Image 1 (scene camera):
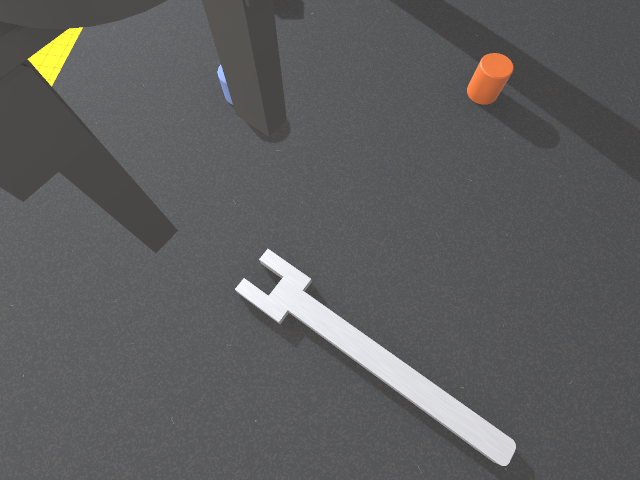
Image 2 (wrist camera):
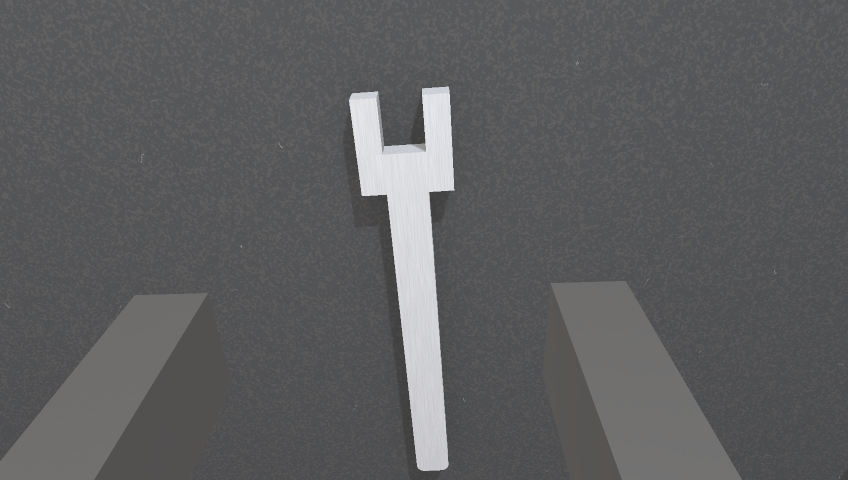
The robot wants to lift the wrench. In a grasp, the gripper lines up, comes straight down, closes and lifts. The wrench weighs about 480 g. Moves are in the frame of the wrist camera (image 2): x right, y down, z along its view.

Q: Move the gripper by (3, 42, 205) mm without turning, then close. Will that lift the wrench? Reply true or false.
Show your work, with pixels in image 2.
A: Open fingertips: (362, 347) and (470, 344)
Their height above the table: 7 mm
Way in: clear.
The fingers overlap it by 4 mm from their tips.
Width at the pads: 19 mm
Once gripped, the pads press on it head-on.
Weight: about 480 g
Center of mass: (418, 295), 32 mm horizontally from the middle of where it's gripped
The pads can hold that.
Answer: true

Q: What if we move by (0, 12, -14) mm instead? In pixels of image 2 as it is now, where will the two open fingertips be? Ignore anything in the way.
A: (191, 423) and (564, 414)

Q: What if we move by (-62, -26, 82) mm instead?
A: (124, 217) and (303, 212)

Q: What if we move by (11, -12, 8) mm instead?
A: (289, 272) and (590, 263)
